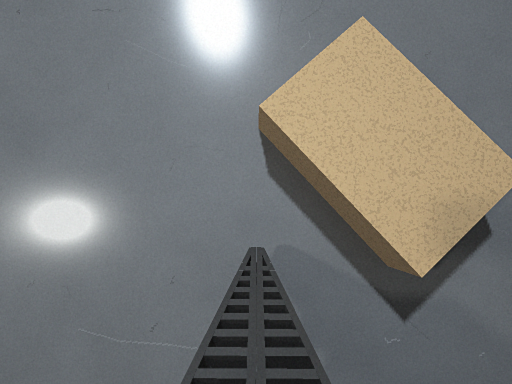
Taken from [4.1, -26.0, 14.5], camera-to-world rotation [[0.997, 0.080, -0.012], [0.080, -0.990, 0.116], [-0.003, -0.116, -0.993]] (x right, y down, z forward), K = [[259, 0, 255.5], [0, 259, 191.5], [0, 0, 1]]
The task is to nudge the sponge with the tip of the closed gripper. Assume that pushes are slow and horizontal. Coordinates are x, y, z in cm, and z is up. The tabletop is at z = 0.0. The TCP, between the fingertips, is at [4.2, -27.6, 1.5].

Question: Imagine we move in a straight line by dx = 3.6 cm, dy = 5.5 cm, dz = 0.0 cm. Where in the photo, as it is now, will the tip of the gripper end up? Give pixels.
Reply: [334, 152]

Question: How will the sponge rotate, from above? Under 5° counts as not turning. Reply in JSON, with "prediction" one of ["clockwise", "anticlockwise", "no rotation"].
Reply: {"prediction": "clockwise"}

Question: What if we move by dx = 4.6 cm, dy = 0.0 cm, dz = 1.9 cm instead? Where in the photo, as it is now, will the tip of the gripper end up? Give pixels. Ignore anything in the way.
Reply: [367, 270]
